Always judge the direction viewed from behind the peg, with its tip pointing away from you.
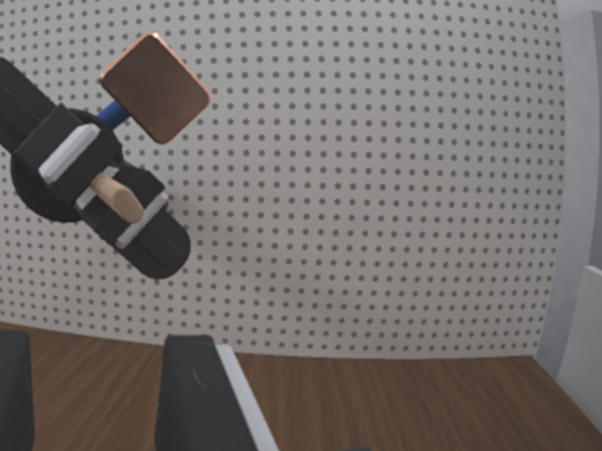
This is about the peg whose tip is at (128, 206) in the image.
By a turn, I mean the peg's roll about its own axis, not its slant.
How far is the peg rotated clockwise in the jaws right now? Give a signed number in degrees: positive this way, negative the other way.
-11
